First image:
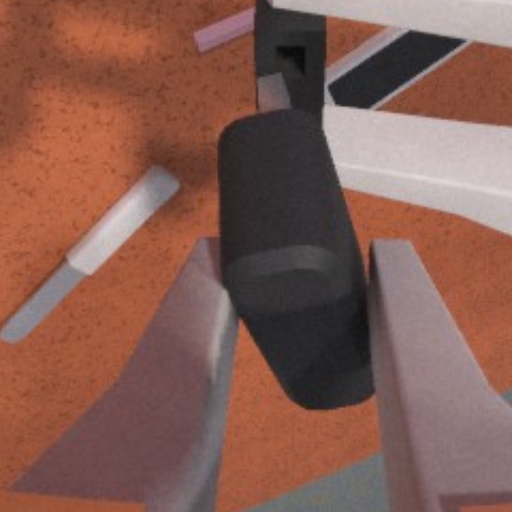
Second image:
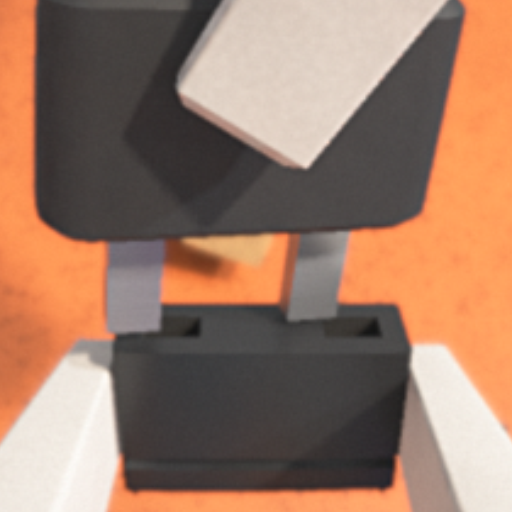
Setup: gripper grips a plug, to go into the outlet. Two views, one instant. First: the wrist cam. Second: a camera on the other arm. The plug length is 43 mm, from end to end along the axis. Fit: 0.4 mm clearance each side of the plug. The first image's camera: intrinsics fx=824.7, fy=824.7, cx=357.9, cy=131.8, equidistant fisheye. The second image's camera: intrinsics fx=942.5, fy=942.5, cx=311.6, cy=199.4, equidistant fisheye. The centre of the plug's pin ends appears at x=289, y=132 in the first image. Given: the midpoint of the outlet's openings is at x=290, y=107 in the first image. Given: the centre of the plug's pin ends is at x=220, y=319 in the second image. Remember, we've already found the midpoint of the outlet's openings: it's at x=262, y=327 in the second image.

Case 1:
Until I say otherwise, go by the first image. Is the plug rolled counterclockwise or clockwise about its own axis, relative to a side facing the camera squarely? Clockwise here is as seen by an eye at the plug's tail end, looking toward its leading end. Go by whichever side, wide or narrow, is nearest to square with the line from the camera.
counterclockwise
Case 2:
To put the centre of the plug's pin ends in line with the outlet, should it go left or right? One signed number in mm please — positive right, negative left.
0
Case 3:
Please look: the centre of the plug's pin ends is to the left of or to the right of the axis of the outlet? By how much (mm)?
0 mm
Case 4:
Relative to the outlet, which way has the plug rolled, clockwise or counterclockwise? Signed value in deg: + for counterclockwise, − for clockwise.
13
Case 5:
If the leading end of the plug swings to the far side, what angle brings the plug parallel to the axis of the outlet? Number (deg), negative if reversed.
-5
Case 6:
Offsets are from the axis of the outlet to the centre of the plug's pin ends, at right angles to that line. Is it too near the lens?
No
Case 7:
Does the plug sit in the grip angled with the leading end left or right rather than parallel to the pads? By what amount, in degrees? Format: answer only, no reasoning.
left, 6 deg
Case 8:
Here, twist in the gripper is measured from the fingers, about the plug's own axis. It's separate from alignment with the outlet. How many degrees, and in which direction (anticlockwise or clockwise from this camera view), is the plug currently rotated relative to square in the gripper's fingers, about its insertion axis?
14°, anticlockwise
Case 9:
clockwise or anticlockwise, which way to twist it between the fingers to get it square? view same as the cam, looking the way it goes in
clockwise
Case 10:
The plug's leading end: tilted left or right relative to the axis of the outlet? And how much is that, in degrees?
left, 4 deg
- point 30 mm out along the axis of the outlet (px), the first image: x=290, y=259
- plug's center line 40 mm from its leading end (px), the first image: x=310, y=330
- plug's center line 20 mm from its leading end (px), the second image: x=235, y=173
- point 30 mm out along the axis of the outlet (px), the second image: x=269, y=92
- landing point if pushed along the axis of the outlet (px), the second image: x=220, y=326
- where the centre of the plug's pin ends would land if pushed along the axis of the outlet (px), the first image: x=289, y=127
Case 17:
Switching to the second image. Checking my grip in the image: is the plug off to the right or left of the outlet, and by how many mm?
Left, 5 mm
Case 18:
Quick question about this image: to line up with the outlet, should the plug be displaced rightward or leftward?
It should be displaced rightward.
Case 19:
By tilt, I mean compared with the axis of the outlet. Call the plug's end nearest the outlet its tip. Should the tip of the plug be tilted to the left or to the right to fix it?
The tip should be tilted to the right.
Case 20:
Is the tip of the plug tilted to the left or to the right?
The tip is tilted to the left.
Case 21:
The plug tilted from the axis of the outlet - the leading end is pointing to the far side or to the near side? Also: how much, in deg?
far side, 4 deg
